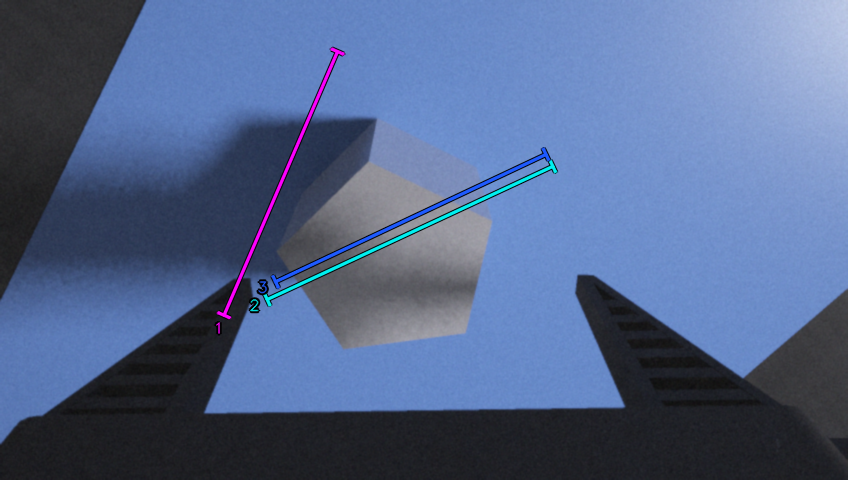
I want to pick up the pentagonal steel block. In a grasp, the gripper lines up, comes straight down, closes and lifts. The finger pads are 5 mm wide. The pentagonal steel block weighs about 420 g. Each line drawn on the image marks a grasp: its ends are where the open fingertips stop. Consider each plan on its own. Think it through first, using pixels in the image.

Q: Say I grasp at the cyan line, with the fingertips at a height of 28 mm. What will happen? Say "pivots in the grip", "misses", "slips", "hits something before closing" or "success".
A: Open fingertips: (267, 299) and (552, 166)
Way in: clear.
The fingers overlap it by 7 mm from their tips.
Width at the pads: 45 mm
Once gripped, the pads press on it about 20° from head-on.
Weight: about 420 g
Center of mass: (391, 233), 4 mm horizontally from the middle of where it's gripped
The pads can hold that.
Answer: success

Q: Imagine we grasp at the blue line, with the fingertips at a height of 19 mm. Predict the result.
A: Open fingertips: (275, 281) and (546, 154)
Way in: clear.
The fingers overlap it by 16 mm from their tips.
Width at the pads: 45 mm
Once gripped, the pads press on it head-on.
Weight: about 420 g
Center of mass: (391, 233), 4 mm horizontally from the middle of where it's gripped
The pads can hold that.
Answer: It's held firmly, and lifts cleanly.
